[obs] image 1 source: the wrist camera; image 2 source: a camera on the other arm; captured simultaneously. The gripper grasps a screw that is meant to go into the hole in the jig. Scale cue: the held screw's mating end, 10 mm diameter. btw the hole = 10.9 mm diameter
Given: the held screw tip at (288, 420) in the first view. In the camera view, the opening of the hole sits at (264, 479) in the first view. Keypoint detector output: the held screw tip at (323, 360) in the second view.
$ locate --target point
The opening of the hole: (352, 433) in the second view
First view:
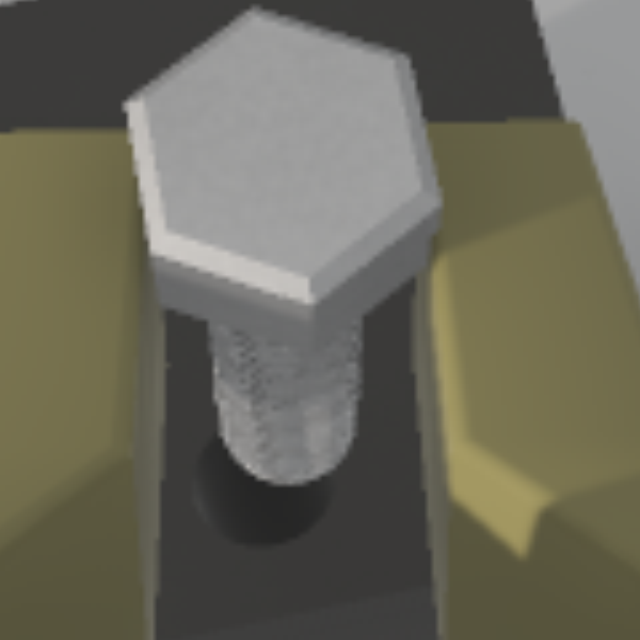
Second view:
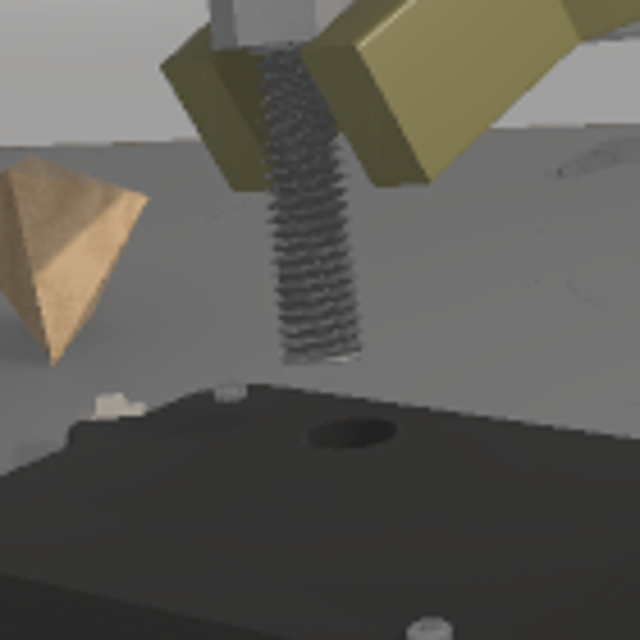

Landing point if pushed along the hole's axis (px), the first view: (304, 468)

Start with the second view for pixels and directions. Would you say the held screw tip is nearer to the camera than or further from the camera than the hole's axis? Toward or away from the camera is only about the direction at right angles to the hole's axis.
Further

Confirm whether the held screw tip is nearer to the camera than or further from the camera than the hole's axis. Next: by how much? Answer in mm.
1.9 mm further
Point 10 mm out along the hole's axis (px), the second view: (343, 349)
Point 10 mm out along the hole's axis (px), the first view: (243, 422)
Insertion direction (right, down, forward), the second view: [0.08, 0.96, 0.25]
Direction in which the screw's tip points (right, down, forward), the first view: [0.00, 0.38, 0.93]
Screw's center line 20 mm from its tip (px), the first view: (286, 316)
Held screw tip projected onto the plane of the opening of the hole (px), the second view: (330, 430)

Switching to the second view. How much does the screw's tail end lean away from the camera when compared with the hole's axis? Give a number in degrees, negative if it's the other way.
10

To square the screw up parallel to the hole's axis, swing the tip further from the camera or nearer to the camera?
Further
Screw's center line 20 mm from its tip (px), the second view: (305, 185)
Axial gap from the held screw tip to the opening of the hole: 8.5 mm
